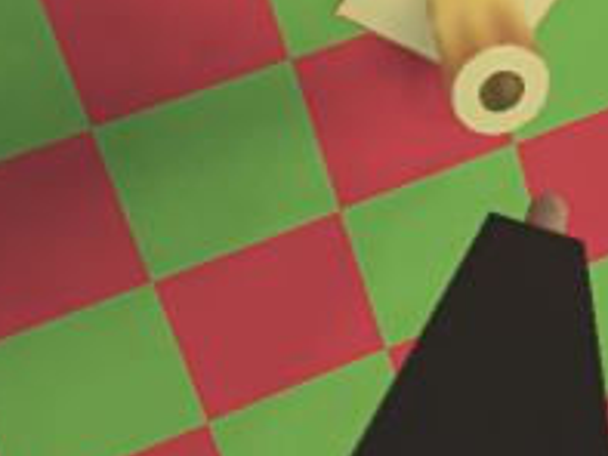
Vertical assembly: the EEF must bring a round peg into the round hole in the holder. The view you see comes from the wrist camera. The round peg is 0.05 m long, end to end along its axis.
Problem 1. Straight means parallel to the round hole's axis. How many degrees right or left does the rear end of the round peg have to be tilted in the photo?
13.8° right.

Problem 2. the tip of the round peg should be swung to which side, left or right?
left

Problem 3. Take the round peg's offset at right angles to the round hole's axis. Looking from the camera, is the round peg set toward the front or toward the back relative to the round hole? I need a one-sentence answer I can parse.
It is set toward the back.

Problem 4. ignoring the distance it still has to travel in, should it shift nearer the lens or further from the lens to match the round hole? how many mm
nearer the lens, 2.3 mm
